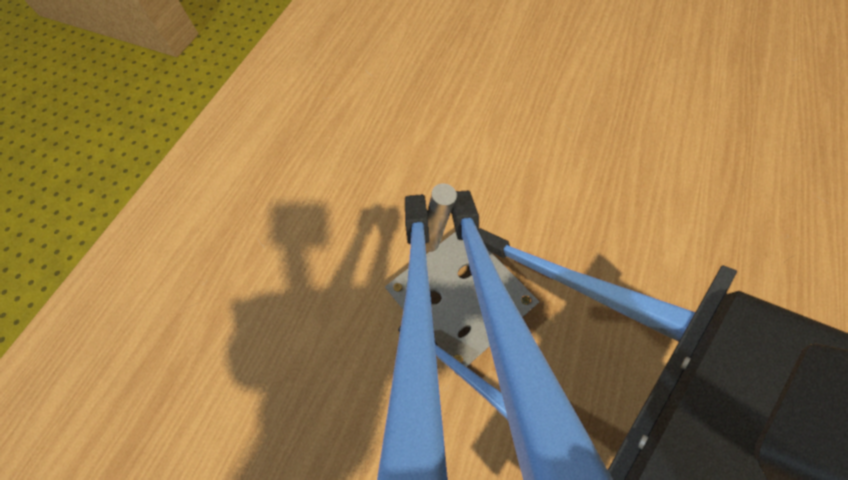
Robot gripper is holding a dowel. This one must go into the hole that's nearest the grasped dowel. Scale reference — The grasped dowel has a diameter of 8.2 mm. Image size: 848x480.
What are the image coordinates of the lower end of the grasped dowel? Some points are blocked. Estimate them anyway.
(429, 242)

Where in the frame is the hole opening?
(434, 296)

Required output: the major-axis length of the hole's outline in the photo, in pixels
15 px

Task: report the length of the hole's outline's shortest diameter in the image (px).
14 px

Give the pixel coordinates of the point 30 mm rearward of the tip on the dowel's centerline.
(440, 207)

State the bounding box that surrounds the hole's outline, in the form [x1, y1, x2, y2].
[426, 289, 441, 304]

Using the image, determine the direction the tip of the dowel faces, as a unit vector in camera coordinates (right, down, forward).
[-0.10, 0.44, 0.89]

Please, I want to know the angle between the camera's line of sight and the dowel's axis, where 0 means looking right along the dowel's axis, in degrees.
26°

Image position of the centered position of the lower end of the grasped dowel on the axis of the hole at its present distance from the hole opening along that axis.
(432, 242)

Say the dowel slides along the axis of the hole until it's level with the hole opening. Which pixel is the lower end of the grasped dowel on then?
(431, 297)

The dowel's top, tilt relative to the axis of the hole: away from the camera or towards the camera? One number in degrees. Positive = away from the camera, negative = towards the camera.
0

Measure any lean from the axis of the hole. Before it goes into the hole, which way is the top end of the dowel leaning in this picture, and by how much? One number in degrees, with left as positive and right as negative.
-8°

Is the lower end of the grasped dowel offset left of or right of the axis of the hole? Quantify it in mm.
left, 1.5 mm
